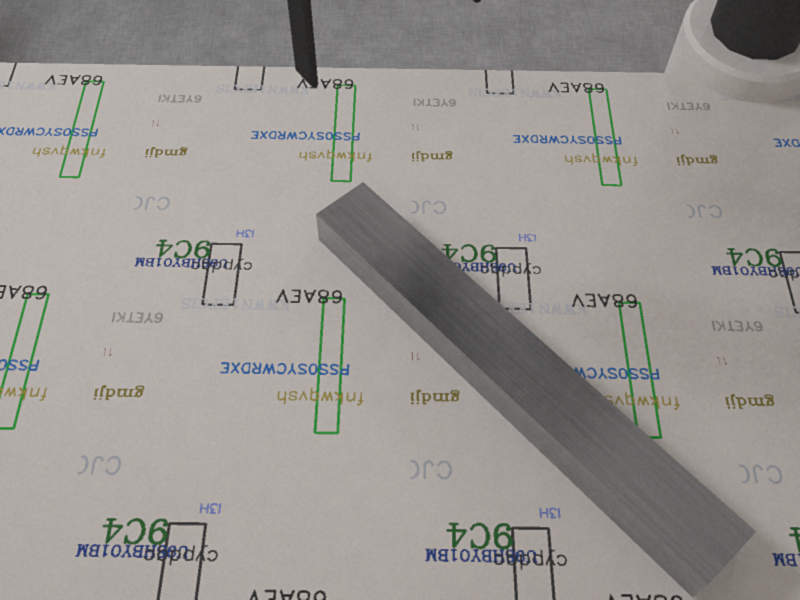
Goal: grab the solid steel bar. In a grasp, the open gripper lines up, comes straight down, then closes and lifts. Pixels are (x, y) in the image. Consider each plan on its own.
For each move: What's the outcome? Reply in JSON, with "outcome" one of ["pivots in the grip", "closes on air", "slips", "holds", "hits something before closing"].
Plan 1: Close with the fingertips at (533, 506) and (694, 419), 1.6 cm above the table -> {"outcome": "pivots in the grip"}
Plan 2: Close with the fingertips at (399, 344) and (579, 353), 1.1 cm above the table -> {"outcome": "slips"}
